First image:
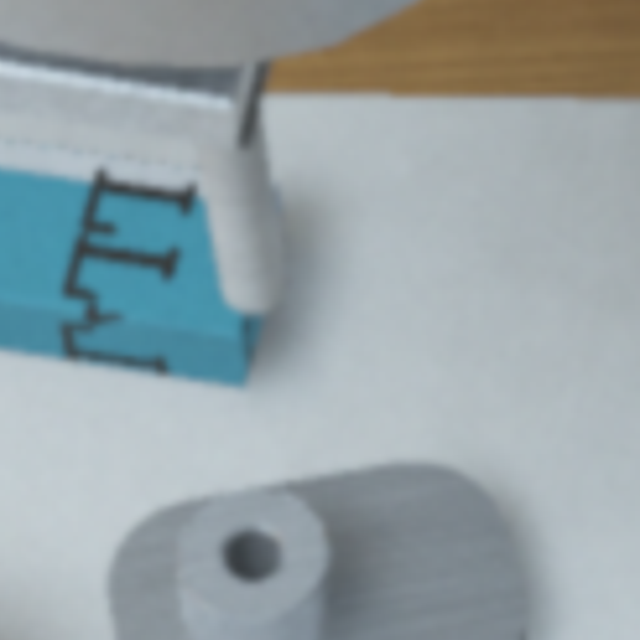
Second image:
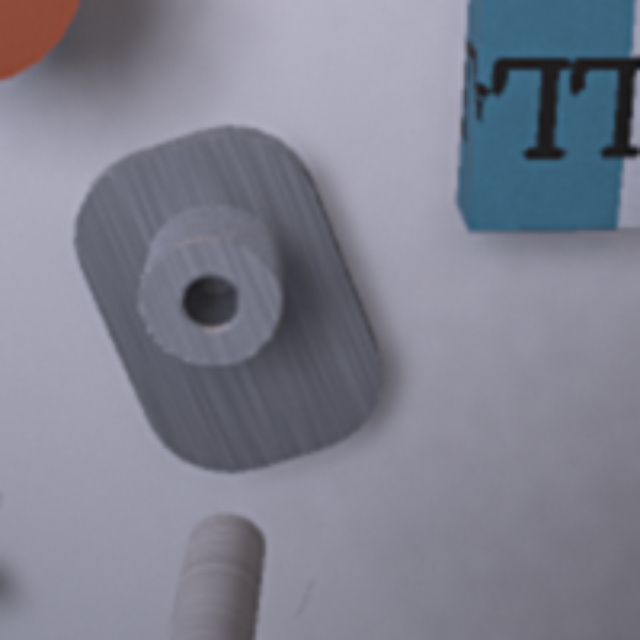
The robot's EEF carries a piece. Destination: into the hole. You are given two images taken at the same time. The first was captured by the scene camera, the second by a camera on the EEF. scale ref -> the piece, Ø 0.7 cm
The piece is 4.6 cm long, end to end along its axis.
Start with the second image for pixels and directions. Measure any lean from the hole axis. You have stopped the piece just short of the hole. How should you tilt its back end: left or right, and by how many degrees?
Right, 3°
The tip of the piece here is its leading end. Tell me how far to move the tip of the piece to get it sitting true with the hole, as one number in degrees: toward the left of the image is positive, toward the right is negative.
3°
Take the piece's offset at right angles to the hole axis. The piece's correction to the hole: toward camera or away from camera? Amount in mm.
Toward camera, 1.6 mm.
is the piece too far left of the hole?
no
